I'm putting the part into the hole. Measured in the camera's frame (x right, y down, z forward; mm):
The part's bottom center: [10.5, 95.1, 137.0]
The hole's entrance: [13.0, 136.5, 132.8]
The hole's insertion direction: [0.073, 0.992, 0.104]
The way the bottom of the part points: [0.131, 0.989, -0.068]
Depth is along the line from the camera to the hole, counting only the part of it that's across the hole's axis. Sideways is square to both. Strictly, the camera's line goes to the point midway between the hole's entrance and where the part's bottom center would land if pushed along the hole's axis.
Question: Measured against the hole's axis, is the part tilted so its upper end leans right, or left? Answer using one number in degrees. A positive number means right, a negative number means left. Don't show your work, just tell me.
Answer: -4
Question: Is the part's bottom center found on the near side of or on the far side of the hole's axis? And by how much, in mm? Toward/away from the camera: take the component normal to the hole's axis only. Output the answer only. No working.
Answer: 8.6 mm to the far side
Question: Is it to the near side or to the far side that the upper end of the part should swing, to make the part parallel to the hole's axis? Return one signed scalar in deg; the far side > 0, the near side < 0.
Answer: -10
